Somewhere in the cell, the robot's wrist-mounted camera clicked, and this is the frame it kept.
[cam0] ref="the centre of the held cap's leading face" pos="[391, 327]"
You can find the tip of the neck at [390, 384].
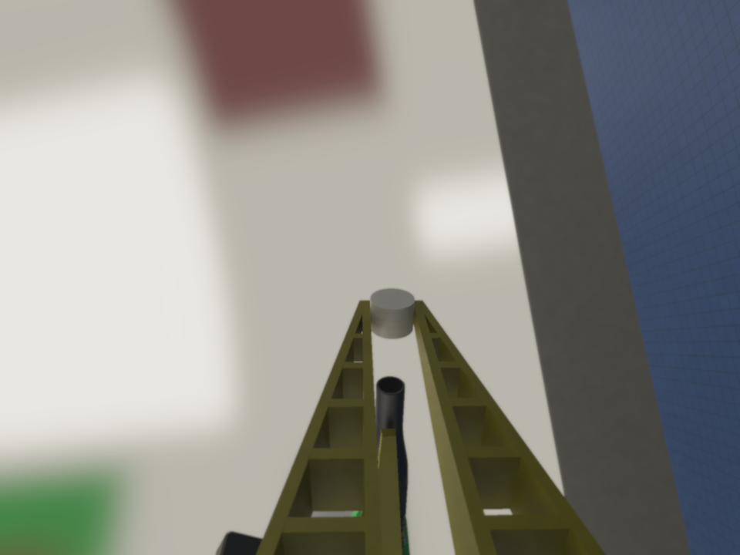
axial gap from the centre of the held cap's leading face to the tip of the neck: 27.3 mm
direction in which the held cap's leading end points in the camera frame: [-0.01, 0.90, 0.43]
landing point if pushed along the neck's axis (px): [389, 385]
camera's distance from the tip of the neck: 18.7 cm
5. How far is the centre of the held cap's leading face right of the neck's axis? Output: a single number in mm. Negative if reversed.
-0.4
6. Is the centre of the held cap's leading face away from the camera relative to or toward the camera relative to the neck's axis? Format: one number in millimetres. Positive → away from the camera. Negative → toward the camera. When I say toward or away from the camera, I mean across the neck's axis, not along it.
-0.2
